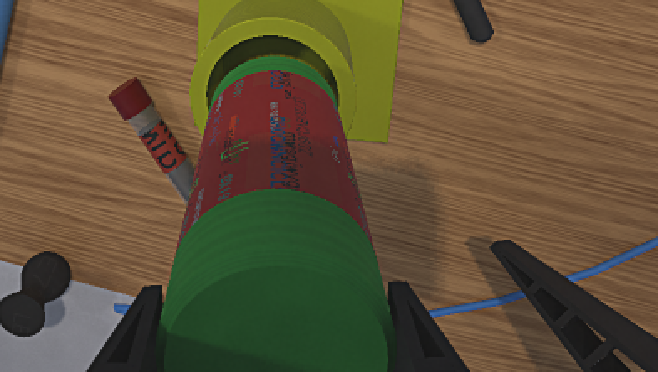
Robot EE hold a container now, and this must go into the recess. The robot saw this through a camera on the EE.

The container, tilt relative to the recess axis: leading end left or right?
Left

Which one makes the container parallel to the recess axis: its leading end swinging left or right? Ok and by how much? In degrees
Right, 5°

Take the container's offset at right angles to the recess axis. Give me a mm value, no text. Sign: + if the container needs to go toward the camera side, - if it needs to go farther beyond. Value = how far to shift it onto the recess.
3.0

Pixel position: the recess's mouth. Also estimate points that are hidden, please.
(272,99)

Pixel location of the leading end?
(273,114)

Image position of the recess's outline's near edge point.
(284,36)

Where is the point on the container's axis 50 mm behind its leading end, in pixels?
(274,204)

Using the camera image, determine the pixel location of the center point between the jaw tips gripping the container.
(275,309)

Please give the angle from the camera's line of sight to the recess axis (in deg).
25°

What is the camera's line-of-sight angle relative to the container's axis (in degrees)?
26°

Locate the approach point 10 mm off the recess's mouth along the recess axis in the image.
(269,111)

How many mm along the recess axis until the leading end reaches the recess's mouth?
5.1 mm

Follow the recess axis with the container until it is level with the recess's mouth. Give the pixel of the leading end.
(274,107)

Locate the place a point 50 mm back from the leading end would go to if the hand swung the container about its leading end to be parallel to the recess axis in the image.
(257,201)
